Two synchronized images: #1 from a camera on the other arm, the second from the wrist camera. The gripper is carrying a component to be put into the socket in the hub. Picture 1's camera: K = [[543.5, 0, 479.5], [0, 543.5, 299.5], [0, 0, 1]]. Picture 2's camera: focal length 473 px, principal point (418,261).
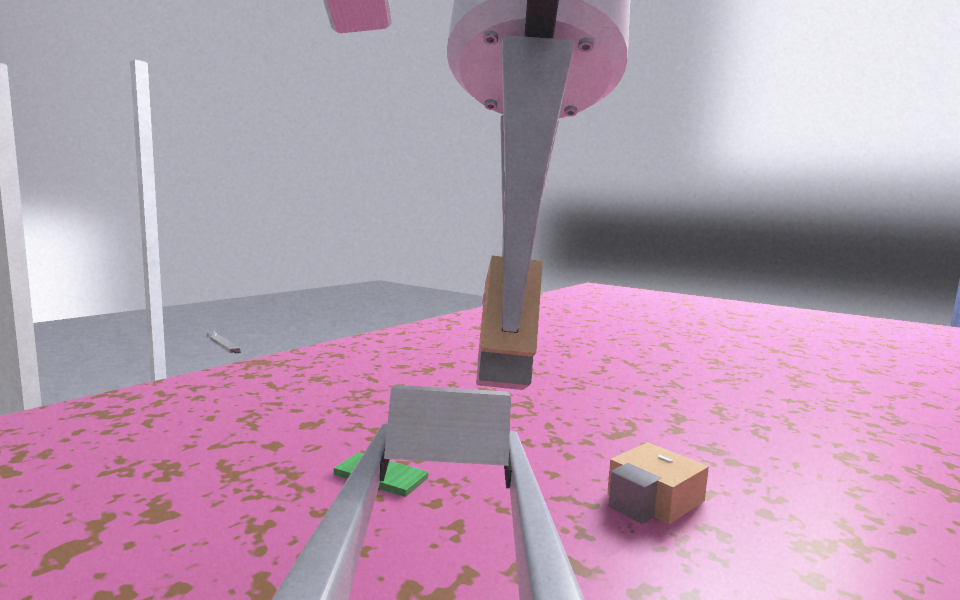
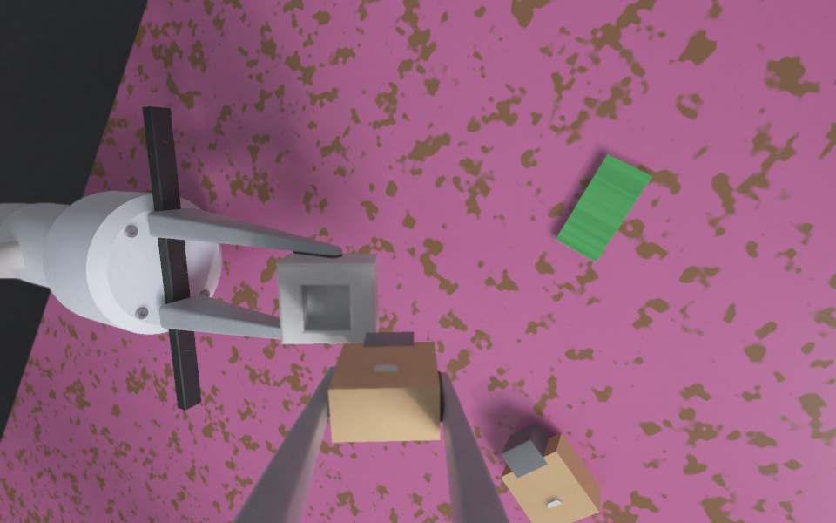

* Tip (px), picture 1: (502,385)
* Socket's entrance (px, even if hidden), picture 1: (457,394)
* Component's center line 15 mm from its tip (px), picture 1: (506,334)
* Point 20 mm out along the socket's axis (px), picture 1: (462,316)
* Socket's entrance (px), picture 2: (326,309)
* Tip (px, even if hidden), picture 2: (391,352)
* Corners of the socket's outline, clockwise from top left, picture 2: (300,286), (349,286), (350,331), (303,331)
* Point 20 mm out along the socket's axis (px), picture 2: (313,331)
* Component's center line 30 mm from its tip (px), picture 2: (386,405)
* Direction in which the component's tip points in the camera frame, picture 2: [-0.01, -0.25, 0.97]
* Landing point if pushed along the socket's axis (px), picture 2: (391,346)
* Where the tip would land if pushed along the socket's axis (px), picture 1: (501,403)
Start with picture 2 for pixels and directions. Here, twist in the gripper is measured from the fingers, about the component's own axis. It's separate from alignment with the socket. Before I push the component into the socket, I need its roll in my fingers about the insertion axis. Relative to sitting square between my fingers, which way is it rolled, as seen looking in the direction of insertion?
Counterclockwise
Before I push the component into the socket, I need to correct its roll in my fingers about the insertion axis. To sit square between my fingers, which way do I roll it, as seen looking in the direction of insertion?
Clockwise
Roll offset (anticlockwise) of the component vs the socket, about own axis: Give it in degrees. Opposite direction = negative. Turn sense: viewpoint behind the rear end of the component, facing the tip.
1
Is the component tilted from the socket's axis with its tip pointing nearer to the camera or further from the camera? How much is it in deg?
Nearer, 2 degrees
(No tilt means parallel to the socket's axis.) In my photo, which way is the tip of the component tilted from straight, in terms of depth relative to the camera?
Toward the camera
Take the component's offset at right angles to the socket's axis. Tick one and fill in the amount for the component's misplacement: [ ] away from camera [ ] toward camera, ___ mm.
Away from camera, 6 mm
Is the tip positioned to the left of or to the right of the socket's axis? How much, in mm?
Right, 24 mm
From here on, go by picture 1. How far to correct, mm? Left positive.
12 mm
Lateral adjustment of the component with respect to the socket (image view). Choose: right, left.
Left
